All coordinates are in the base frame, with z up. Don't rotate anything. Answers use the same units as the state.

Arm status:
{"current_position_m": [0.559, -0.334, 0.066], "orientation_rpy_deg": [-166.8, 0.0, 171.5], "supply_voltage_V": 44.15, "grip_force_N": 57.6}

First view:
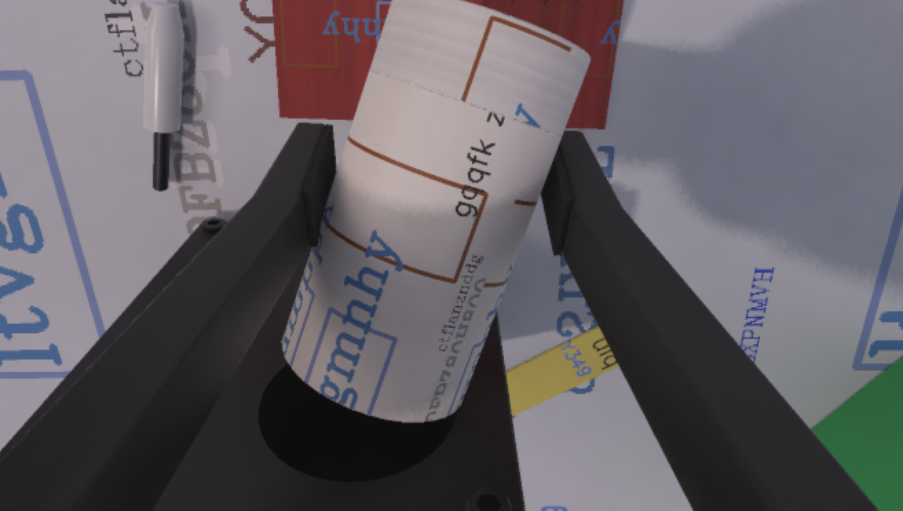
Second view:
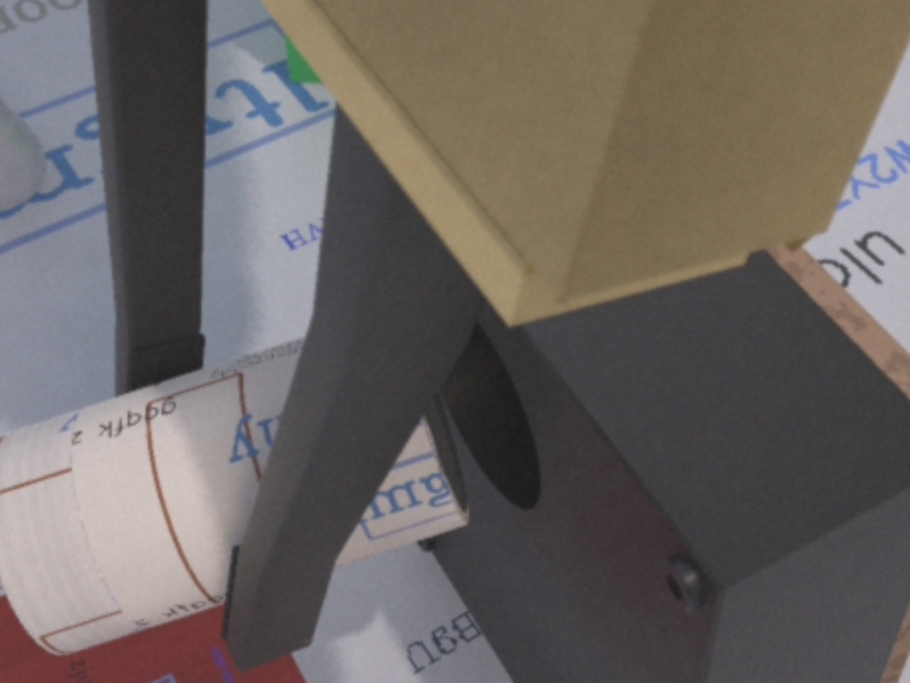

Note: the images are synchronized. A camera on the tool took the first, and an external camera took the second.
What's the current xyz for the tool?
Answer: [0.559, -0.334, 0.066]
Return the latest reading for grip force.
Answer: 57.6 N
